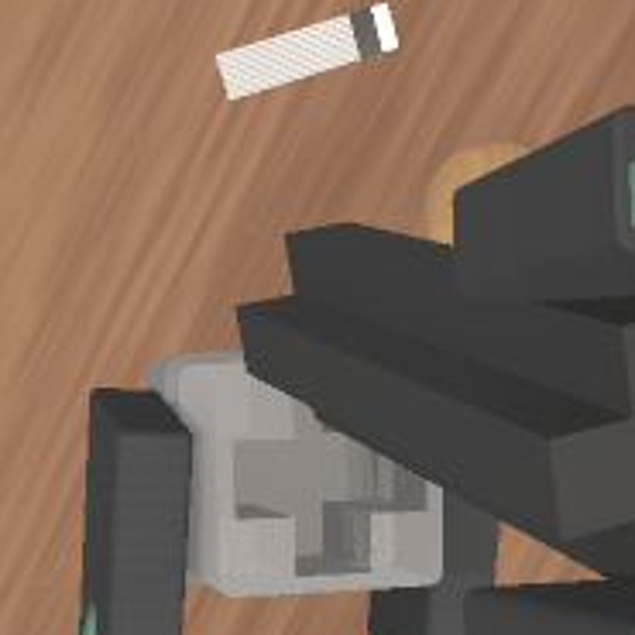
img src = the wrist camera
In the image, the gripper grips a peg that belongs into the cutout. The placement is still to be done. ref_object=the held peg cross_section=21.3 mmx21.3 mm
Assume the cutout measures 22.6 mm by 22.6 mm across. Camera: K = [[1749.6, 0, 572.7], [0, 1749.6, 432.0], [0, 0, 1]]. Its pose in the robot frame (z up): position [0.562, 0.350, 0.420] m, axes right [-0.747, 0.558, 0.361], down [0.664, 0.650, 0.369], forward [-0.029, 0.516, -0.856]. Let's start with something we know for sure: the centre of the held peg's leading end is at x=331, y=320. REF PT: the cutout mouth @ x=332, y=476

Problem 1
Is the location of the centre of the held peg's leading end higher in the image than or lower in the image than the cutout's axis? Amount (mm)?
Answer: 18 mm higher
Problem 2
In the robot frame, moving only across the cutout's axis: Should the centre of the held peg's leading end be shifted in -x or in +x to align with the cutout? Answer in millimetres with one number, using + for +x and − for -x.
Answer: 11
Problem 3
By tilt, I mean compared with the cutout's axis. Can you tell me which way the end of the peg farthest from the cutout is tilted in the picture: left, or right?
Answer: Right
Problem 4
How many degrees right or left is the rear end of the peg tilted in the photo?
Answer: 5° right.
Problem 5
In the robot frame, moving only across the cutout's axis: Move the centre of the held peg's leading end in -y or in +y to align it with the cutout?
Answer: +y
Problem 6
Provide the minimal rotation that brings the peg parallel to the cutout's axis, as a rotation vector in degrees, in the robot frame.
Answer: [10, -3, 2]
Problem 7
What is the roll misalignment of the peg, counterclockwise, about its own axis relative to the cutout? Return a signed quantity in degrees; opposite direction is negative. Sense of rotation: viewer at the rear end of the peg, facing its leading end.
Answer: 11
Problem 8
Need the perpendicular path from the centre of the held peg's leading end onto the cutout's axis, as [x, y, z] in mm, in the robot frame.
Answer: [11.3, 12.3, 6.1]
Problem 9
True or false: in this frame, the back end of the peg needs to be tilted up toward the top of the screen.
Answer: True
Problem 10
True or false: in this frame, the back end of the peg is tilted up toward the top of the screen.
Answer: False
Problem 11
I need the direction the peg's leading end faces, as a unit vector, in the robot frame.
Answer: [0.19, 0.08, -0.98]
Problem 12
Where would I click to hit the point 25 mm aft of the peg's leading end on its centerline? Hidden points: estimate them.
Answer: x=413, y=352
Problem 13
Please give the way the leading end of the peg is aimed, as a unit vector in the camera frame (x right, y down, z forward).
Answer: [-0.45, -0.18, 0.87]
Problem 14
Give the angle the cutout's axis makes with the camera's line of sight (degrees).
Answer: 15
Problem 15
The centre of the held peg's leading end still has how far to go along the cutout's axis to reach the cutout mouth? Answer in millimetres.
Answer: Hard to tell from nearly end-on: roughly 0 to 7 mm. A look from the side would help.
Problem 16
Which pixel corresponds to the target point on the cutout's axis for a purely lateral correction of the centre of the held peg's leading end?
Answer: x=337, y=477
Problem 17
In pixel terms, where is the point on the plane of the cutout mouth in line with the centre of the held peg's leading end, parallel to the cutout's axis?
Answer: x=325, y=321
